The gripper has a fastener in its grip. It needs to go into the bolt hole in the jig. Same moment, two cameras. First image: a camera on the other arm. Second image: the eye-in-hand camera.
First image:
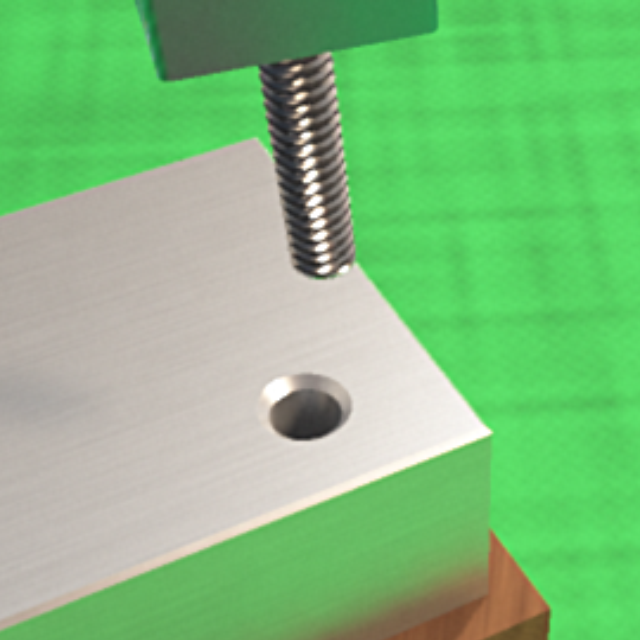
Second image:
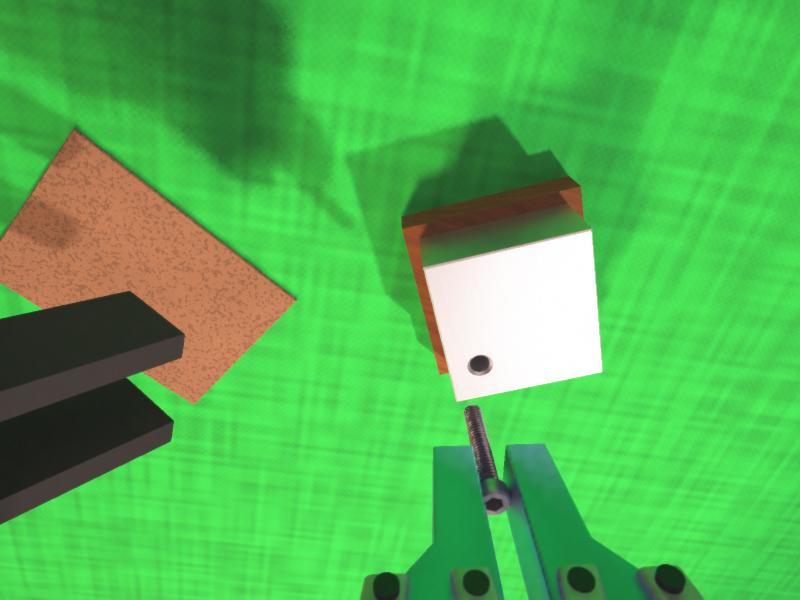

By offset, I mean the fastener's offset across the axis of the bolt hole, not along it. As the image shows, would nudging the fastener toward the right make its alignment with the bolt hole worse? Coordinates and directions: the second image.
No
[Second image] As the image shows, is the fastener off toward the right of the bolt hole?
No
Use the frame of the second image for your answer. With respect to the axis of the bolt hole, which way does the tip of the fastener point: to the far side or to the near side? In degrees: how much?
2° to the far side
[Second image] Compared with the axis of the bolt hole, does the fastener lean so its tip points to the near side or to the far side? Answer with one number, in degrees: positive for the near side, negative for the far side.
-2
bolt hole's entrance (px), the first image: (304, 406)
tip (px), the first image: (323, 259)
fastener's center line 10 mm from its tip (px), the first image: (306, 141)
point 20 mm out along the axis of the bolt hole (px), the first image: (281, 212)
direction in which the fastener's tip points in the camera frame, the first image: [0.02, 0.59, 0.81]
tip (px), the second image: (472, 411)
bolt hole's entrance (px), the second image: (480, 365)
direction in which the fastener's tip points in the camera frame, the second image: [-0.02, -0.43, 0.90]
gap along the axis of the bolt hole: 19.2 mm
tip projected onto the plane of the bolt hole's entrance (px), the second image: (463, 370)
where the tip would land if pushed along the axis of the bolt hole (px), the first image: (340, 443)
